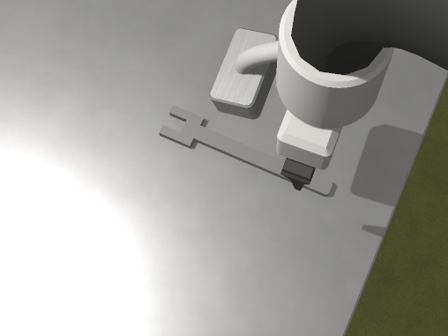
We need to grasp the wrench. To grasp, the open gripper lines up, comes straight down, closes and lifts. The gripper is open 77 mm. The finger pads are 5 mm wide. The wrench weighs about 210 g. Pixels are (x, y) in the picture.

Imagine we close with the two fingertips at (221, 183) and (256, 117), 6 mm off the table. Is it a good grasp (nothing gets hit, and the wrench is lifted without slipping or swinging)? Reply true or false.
true
